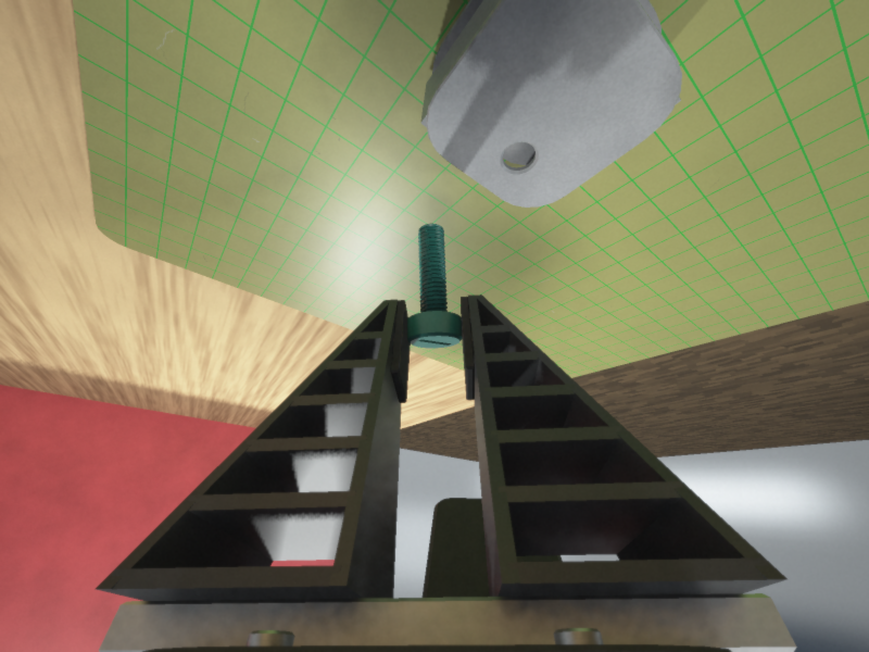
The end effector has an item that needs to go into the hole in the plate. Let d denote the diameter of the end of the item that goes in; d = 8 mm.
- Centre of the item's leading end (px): (431, 230)
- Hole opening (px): (519, 158)
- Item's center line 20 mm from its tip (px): (433, 291)
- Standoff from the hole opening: 10.0 mm
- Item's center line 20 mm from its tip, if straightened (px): (425, 284)
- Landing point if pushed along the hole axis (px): (433, 206)
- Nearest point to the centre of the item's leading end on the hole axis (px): (520, 184)
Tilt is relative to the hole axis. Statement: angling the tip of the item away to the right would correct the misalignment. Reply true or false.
true
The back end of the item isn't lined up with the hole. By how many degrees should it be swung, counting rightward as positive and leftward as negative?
-5.1°
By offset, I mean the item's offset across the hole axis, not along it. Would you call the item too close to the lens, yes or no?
No
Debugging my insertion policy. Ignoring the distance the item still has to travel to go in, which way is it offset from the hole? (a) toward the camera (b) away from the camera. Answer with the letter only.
b
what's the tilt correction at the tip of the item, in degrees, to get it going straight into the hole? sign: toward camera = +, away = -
-11.6°
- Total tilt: 12.6 deg
